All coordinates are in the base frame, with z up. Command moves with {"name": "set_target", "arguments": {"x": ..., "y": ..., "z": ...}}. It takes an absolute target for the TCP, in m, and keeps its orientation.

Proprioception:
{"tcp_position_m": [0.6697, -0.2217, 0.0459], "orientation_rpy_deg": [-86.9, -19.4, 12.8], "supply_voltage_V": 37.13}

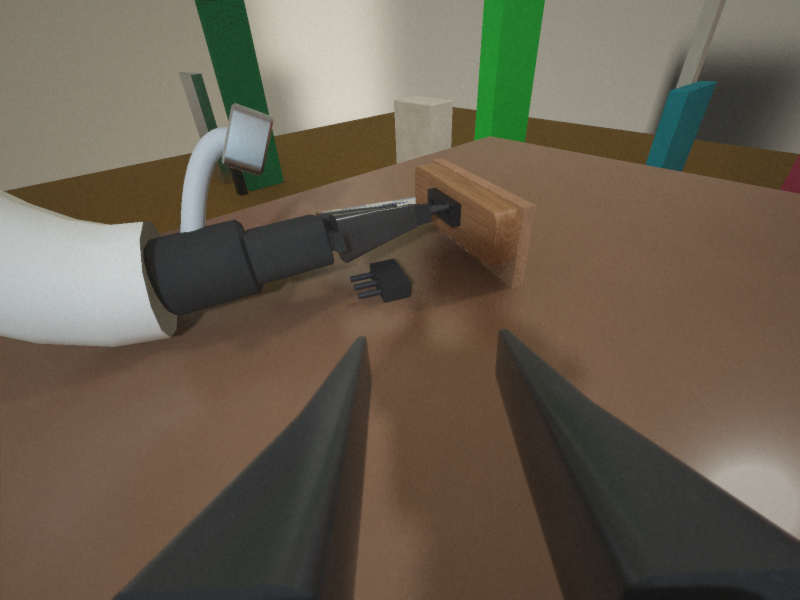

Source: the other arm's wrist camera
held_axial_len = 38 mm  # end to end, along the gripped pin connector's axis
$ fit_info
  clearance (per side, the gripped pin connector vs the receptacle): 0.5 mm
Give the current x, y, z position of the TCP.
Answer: [0.6697, -0.2217, 0.0459]
